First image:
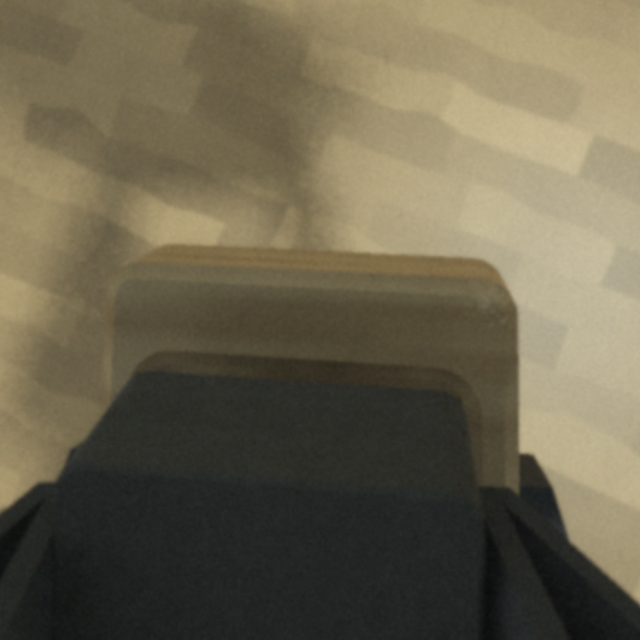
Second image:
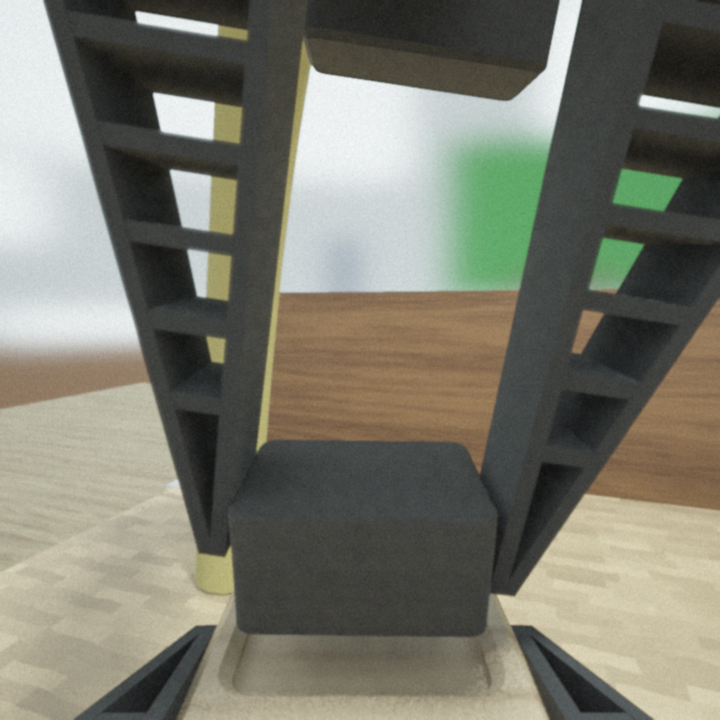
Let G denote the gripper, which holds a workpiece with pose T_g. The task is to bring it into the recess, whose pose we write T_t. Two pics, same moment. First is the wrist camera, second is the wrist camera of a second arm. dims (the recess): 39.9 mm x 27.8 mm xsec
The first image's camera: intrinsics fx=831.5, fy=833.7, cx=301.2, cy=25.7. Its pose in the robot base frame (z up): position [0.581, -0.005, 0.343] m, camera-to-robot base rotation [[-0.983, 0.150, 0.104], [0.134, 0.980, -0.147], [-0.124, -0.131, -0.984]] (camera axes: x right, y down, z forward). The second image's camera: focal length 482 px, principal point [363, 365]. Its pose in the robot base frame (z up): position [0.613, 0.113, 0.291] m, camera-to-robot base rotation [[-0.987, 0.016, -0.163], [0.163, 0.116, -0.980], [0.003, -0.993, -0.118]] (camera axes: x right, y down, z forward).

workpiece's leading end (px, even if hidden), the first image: [290, 497]
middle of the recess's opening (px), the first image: [297, 493]
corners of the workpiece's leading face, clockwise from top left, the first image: [128, 371], [462, 394], [458, 627], [126, 594]
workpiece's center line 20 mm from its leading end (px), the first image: [260, 625]
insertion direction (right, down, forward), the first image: [0.13, 0.09, 0.99]
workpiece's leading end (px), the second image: [362, 577]
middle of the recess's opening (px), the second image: [362, 621]
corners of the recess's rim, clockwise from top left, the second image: [264, 575], [460, 575], [497, 685], [225, 685]
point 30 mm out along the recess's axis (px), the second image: [362, 457]
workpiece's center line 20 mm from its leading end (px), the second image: [363, 475]
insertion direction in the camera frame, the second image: [0.00, 0.99, 0.15]
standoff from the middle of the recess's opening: 6.8 mm
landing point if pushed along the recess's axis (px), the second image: [362, 611]
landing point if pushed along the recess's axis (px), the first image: [297, 471]
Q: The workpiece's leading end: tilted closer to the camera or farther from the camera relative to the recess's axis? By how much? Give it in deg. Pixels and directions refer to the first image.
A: closer, 6°
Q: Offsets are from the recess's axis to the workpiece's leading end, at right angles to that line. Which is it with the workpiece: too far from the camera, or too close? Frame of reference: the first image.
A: Too close to the camera, 2.5 mm.
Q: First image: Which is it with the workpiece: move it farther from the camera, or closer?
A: Move it farther from the camera, 2.5 mm.
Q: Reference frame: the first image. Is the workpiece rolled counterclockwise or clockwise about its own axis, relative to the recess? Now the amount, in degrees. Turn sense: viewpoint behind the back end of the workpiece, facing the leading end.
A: 0°
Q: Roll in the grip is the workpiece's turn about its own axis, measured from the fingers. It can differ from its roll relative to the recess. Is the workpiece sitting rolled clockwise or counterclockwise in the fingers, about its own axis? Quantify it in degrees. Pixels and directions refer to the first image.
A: counterclockwise, 1°
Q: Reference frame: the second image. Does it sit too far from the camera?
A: Yes.
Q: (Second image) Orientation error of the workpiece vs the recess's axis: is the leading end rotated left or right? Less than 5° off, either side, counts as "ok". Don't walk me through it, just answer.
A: ok
